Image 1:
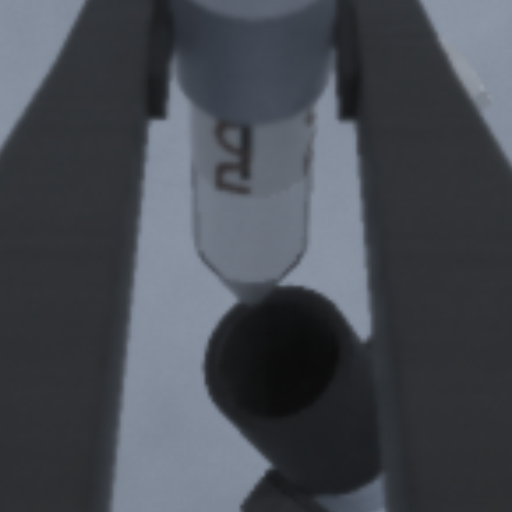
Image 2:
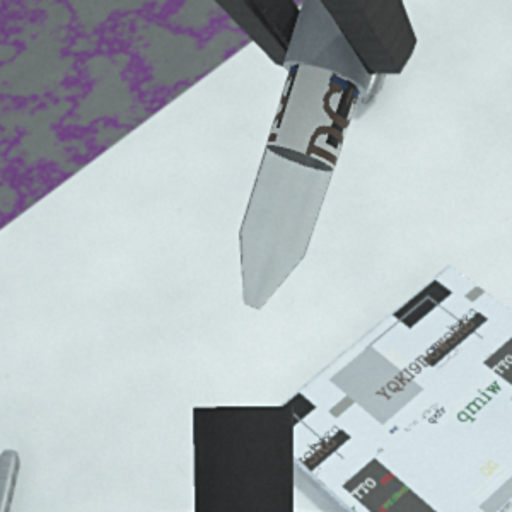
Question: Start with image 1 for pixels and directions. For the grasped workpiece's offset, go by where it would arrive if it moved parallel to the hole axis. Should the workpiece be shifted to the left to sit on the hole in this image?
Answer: Yes
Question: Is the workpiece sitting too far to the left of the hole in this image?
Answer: No
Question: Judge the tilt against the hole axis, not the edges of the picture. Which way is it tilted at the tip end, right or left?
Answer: left
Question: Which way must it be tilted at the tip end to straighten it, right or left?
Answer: right
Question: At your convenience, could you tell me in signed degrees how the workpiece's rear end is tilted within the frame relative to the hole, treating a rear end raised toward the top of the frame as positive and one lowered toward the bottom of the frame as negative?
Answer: +9°
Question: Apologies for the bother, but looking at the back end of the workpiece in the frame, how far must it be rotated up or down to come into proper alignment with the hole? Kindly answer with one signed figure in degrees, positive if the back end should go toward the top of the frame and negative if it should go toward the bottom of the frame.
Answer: -9°
